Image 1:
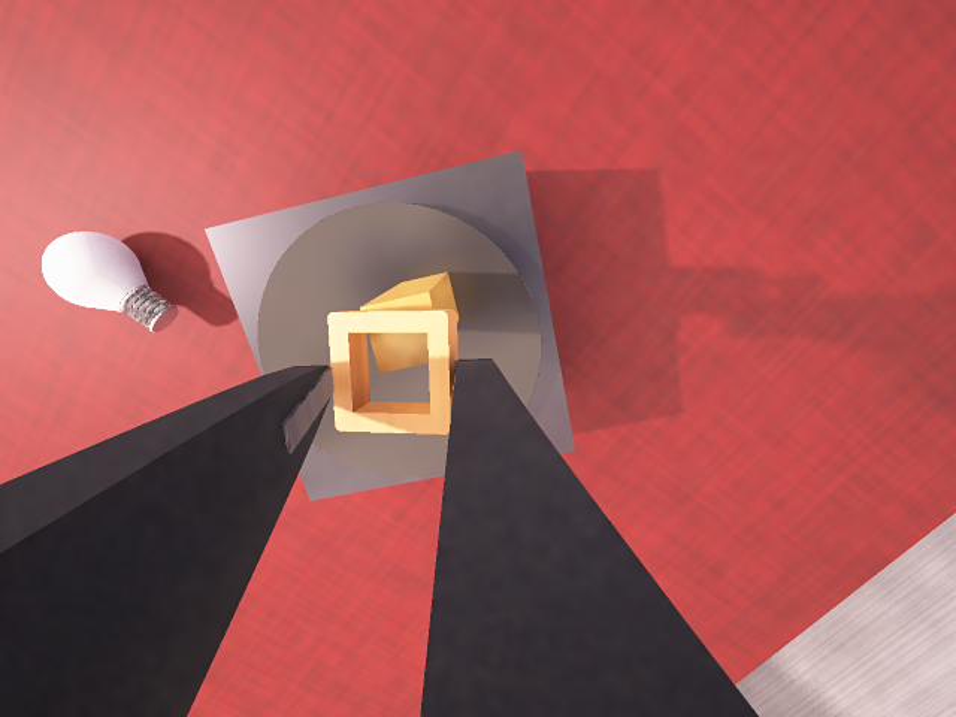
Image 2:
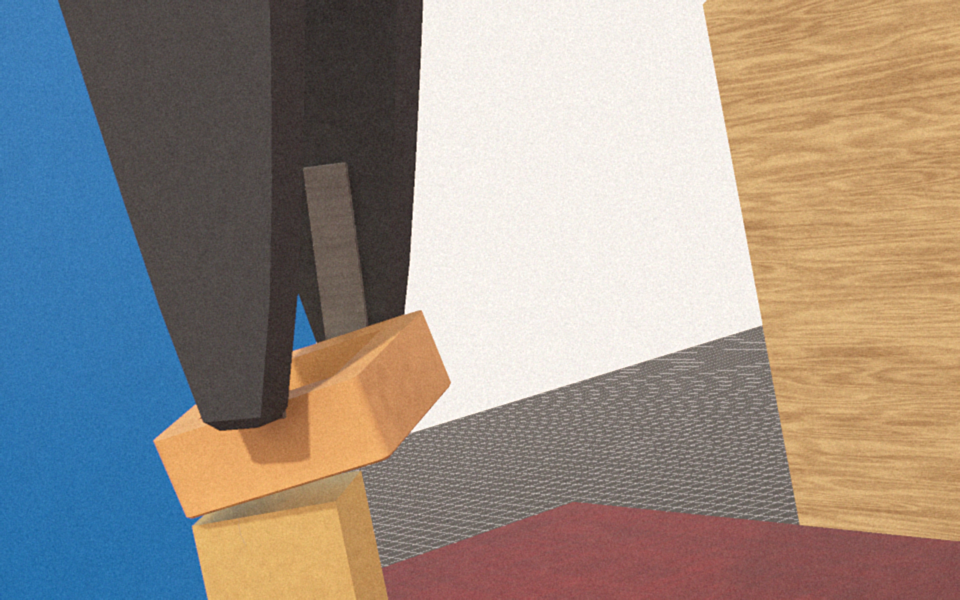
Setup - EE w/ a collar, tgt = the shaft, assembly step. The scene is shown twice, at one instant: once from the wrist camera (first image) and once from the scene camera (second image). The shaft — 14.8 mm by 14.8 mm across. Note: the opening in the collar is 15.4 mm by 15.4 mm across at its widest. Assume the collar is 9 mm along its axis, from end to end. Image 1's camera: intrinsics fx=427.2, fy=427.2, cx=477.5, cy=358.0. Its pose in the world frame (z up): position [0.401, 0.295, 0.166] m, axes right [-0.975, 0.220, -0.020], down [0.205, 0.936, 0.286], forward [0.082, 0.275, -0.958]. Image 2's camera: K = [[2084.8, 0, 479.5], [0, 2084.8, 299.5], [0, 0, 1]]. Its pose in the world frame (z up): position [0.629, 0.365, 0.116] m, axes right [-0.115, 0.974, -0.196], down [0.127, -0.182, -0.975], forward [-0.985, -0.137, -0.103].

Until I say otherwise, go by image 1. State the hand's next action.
Tilt the collar's back end 8 deg to the right and 8 deg toward the bottom of the picture, pivoting on its leading end. Turn it 11 deg anticlockwise, as seen from its back end. Move the collar 0.5 mm to the left and 5.8 mm toward the top of the picture. Then push it straight on.

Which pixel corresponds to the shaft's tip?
(403, 333)

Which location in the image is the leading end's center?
(403, 365)

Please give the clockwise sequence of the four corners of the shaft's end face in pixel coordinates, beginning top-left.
(360, 307), (428, 292), (446, 359), (380, 373)

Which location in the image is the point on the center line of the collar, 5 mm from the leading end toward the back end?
(395, 370)

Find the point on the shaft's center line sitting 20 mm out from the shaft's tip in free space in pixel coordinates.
(381, 361)

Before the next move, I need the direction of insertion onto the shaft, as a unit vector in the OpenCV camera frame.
[0.02, -0.29, 0.96]

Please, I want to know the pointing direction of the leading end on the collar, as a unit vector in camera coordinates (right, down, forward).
[0.15, -0.15, 0.98]

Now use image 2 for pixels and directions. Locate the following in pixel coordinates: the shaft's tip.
(279, 497)

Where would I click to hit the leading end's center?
(323, 450)

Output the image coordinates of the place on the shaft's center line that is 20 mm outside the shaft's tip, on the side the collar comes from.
(238, 307)

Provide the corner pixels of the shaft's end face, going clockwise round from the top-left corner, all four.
(192, 526), (226, 493), (361, 470), (335, 501)

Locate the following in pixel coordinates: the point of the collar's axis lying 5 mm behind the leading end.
(305, 405)

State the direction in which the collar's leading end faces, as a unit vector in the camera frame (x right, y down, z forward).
[0.37, 0.91, 0.18]

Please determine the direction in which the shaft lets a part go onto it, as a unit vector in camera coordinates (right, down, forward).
[0.20, 0.98, 0.10]

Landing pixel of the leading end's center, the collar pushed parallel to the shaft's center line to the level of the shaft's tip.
(332, 489)

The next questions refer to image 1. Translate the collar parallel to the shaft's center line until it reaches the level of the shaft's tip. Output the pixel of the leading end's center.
(407, 360)

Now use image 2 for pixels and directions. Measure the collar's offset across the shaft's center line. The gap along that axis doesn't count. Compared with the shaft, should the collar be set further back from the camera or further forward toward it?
Further back

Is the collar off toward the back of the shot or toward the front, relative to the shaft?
Toward the front

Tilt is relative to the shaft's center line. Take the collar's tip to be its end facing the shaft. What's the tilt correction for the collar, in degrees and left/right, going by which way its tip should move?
11° left

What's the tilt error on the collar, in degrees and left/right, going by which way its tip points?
11° right

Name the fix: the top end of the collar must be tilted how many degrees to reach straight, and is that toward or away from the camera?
3 degrees away from the camera

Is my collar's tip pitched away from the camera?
Yes.
